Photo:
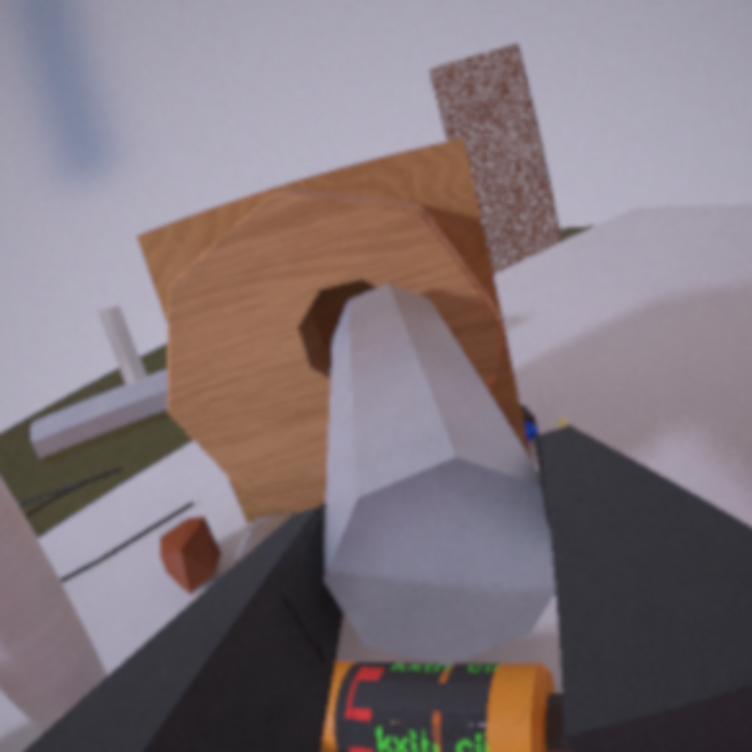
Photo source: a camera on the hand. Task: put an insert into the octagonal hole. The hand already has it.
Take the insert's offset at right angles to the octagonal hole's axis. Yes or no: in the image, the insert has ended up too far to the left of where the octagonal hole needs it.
No
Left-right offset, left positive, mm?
-12 mm
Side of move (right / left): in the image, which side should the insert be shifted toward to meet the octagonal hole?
Left
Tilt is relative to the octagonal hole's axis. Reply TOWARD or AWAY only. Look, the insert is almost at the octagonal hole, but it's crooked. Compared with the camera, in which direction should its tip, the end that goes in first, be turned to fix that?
TOWARD
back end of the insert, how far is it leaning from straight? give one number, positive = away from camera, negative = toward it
-3°
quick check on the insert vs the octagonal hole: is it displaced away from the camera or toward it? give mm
toward the camera, 5 mm
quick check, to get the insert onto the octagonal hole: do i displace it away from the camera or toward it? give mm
away from the camera, 5 mm
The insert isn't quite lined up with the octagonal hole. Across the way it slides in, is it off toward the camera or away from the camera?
toward
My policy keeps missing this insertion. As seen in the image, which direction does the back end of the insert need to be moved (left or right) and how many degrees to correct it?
Left, 6 degrees
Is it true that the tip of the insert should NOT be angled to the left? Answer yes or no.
yes
